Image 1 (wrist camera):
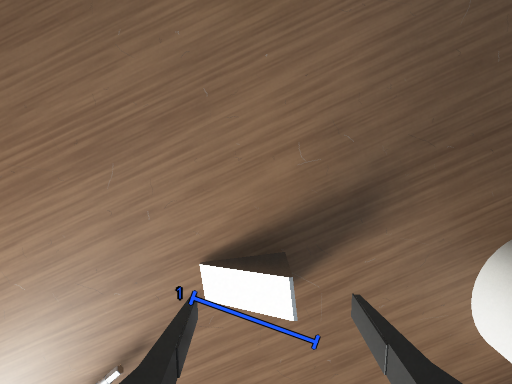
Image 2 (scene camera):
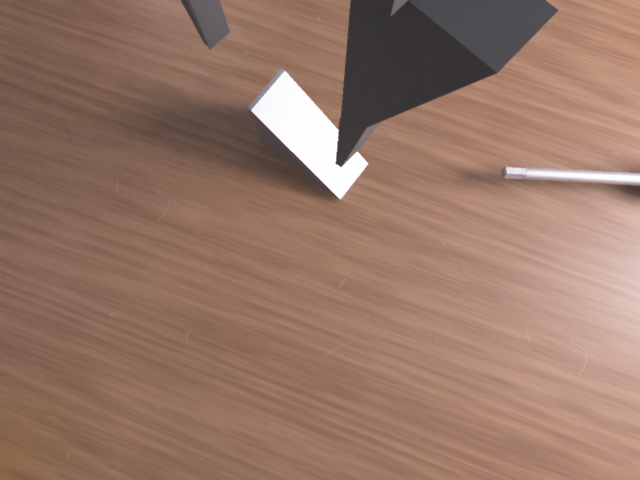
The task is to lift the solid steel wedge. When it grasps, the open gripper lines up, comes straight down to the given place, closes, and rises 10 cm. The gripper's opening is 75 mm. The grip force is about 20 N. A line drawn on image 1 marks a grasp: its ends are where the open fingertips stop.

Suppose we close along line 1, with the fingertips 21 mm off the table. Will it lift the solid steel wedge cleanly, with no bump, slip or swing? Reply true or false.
false
